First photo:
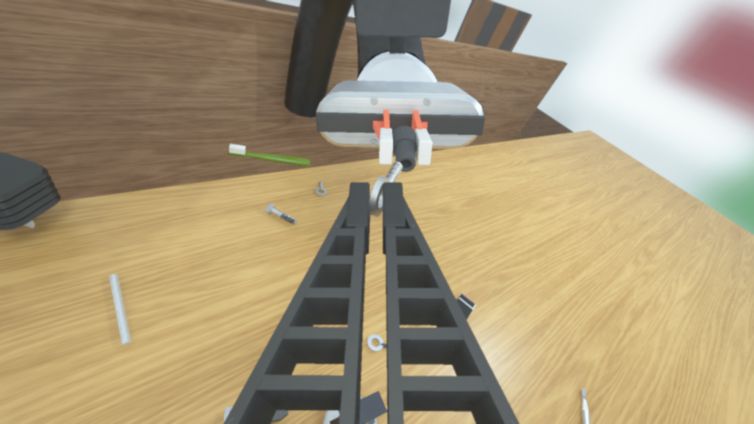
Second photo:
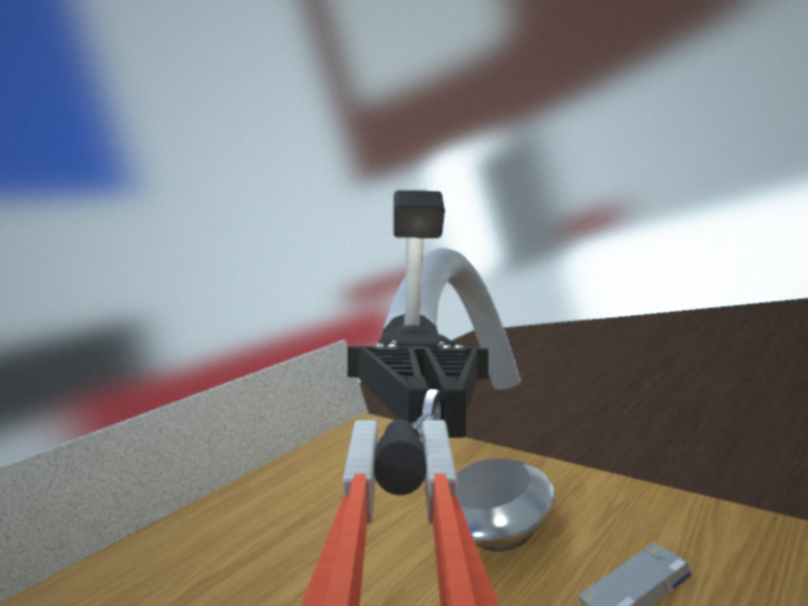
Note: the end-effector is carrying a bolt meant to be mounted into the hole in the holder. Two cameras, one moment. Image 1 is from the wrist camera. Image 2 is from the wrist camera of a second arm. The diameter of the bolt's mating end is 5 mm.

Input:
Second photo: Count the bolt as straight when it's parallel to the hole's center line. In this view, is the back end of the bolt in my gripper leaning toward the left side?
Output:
No

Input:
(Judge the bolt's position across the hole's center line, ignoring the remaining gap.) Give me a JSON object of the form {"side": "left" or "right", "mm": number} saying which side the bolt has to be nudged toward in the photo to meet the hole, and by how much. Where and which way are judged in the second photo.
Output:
{"side": "left", "mm": 4}
